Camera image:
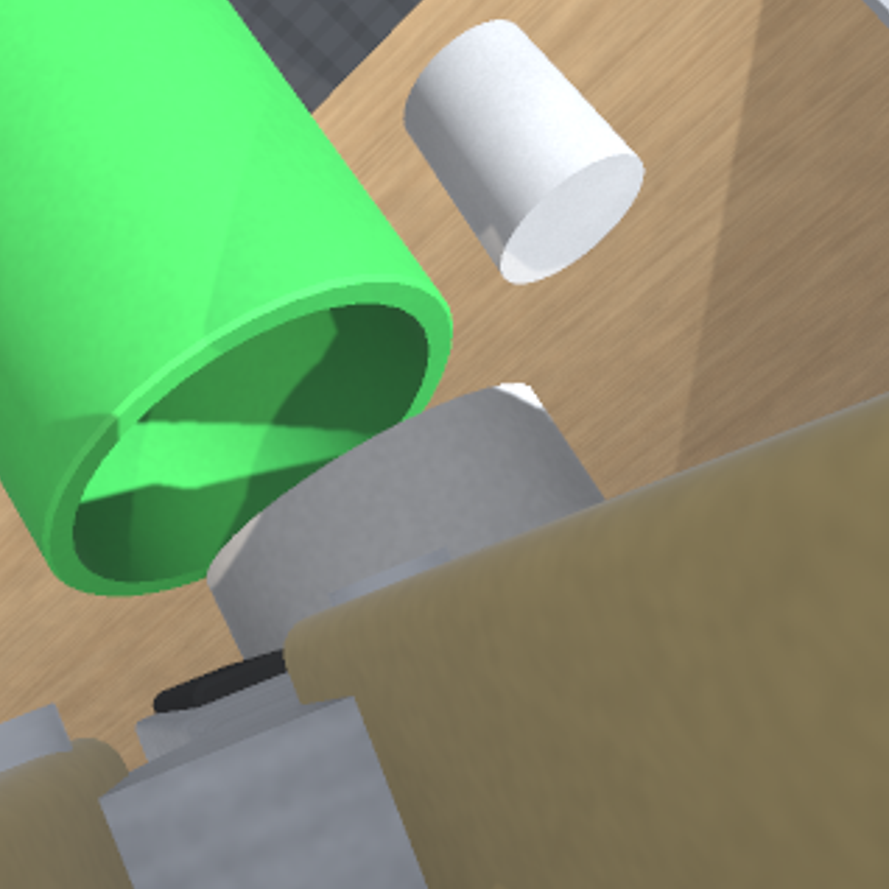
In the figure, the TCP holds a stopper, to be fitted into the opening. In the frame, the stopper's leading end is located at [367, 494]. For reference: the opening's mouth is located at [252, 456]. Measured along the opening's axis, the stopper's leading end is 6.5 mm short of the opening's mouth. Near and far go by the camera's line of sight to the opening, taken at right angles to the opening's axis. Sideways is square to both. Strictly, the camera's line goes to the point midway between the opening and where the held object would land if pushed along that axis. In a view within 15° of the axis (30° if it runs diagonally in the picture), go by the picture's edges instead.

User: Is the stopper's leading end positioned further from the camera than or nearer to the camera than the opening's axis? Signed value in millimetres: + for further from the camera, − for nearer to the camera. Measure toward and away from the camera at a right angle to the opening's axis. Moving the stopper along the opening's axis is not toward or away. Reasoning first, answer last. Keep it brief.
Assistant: Leading end at [367, 494], opening at [252, 456]
Gap along the axis ≈ 6.5 mm
Pushed straight in, it lands at [325, 431]
Its miss has a component of 21.1 px further from the camera
Scale that way ≈ 5.51 px/mm
Offset = 21.1 / 5.51 = 3.8 mm
Answer: 3.8
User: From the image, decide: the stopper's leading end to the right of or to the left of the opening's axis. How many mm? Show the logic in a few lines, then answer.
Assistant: Leading end at [367, 494], opening at [252, 456]
Gap along the axis ≈ 6.5 mm
Pushed straight in, it lands at [325, 431]
Its miss has a component of 74.7 px to the right
Scale that way ≈ 13.06 px/mm
Offset = 74.7 / 13.06 = 5.7 mm
Answer: 5.7 mm right
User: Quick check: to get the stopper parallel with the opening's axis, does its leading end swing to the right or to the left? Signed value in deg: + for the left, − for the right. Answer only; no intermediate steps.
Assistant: 4
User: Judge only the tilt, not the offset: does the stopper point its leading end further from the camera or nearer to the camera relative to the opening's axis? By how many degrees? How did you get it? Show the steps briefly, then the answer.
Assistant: If it were straight, the stopper would be seen about 68° from end-on
It's seen about 77° from end-on
Its tail end leans 77 - 68 = 9° further from the camera, so its leading end points nearer to the camera
Answer: 9 degrees nearer
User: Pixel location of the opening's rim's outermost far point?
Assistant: [299, 519]
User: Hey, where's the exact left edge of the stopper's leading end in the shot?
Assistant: [210, 586]
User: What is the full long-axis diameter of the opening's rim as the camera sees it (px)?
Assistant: 414
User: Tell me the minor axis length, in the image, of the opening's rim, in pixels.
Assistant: 179
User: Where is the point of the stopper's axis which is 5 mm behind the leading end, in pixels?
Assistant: [398, 549]
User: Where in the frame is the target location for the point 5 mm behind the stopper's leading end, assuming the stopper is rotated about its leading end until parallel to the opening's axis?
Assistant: [401, 544]
